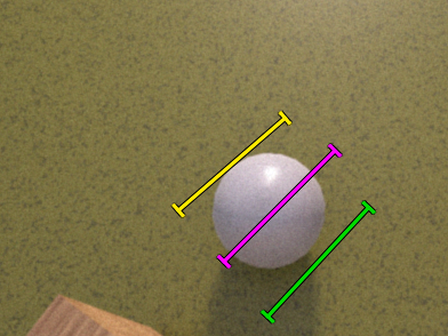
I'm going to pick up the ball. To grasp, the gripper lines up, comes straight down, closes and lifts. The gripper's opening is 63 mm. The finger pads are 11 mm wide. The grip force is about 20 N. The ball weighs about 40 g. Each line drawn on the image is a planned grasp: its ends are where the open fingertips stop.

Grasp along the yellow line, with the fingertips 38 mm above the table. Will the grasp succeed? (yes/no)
no
